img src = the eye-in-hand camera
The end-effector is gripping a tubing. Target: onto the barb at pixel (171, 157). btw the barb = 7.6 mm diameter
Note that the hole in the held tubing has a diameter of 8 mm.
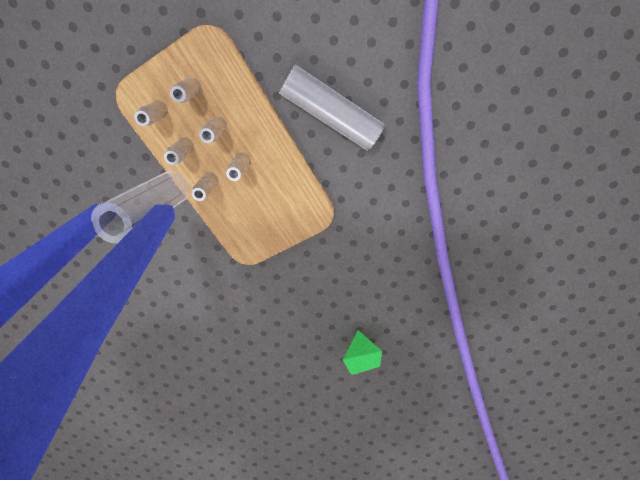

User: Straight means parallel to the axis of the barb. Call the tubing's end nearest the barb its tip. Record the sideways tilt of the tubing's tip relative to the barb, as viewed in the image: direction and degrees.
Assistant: Right, 4°

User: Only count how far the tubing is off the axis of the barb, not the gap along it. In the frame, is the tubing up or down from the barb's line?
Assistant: It's down from the line in the frame.

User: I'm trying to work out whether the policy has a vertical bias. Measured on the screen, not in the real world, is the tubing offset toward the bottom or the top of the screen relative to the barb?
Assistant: Bottom

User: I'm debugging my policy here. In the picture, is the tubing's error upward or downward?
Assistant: Downward

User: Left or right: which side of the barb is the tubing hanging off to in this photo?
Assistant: right

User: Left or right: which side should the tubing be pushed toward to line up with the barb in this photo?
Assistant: left

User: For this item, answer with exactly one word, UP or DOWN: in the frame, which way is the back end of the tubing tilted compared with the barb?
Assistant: UP

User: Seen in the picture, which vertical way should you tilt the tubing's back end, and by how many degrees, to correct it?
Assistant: Down, 6°
